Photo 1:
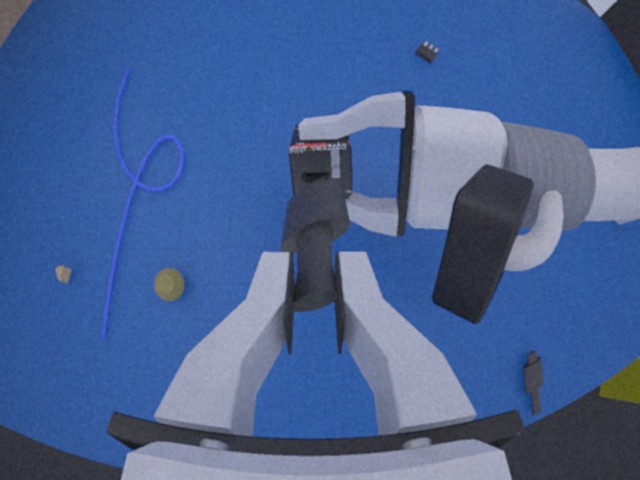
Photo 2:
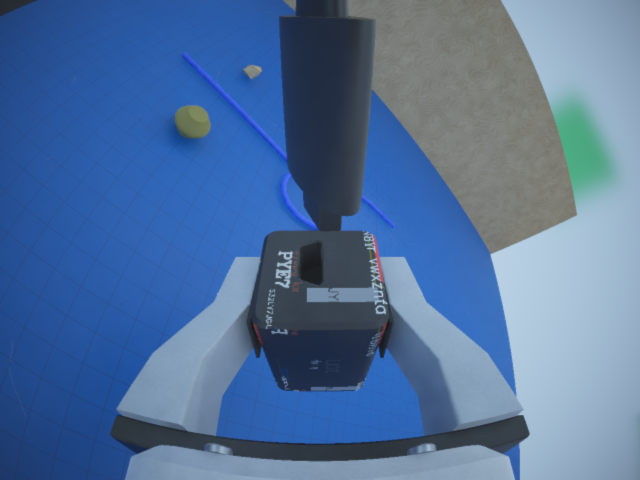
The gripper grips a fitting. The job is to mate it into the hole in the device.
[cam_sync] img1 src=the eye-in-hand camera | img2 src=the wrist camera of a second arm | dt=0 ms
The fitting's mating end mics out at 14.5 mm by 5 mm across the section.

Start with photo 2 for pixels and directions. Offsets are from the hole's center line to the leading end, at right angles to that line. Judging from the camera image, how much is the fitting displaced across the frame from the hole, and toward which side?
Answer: 2.8 mm toward the right
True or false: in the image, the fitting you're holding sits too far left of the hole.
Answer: False
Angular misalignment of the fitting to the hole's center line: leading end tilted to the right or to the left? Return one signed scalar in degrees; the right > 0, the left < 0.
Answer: 0
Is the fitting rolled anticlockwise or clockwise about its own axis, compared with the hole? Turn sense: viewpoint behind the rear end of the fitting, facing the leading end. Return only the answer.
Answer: Anticlockwise
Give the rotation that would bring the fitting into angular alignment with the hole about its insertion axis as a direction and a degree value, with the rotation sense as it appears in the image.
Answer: clockwise 24 deg
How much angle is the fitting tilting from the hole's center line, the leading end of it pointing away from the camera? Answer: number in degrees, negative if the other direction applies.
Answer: 0
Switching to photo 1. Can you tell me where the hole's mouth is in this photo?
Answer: (315, 178)
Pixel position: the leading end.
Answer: (314, 185)
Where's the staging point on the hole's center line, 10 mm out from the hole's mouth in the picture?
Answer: (315, 185)
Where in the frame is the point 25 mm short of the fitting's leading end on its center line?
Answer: (314, 209)
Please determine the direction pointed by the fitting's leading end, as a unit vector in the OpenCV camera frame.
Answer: [-0.02, -0.58, 0.81]
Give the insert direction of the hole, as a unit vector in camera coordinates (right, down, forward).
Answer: [-0.02, -0.58, 0.81]
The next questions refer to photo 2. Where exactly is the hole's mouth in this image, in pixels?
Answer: (310, 261)
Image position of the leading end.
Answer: (320, 215)
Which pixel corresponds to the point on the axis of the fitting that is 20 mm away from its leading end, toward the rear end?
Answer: (320, 143)
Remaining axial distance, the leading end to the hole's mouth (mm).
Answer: 16.2 mm
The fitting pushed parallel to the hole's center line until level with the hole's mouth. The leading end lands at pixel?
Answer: (320, 259)
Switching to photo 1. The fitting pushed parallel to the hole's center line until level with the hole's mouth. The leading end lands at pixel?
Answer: (314, 173)
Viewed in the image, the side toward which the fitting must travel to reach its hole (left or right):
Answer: Right
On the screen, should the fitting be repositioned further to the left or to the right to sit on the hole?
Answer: It should be repositioned further to the right.
